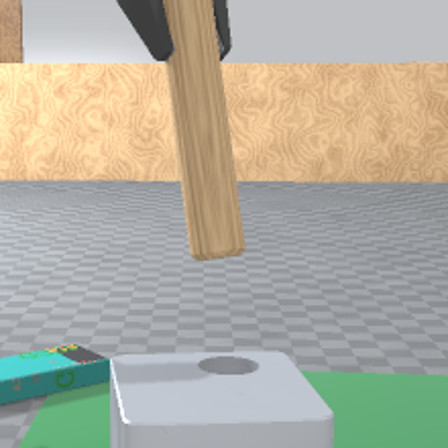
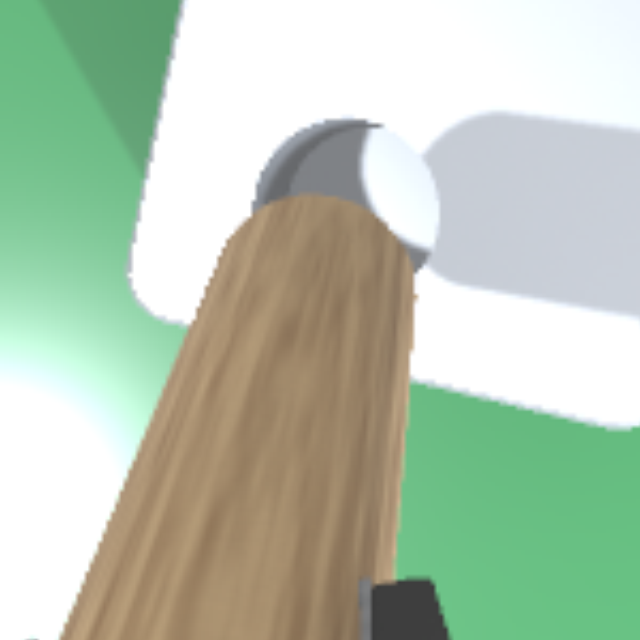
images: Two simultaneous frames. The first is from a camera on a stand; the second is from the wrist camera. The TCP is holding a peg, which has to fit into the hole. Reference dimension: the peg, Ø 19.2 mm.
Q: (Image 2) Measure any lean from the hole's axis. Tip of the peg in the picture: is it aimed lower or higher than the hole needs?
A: higher

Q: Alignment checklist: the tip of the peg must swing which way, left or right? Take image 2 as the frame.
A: right

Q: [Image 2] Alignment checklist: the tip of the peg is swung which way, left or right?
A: left

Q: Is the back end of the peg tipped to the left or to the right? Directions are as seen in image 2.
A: right

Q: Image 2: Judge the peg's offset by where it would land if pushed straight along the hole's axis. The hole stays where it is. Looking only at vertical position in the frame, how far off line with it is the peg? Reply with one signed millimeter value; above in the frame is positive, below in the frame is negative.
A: -6.5 mm

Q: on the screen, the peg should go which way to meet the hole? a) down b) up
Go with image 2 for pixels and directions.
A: b

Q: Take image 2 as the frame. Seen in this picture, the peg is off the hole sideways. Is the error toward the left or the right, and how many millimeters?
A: Toward the right, 1.6 mm

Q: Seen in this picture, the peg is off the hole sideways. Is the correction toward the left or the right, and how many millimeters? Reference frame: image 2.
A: Toward the left, 1.6 mm

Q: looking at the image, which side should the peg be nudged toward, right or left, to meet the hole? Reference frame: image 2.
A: left
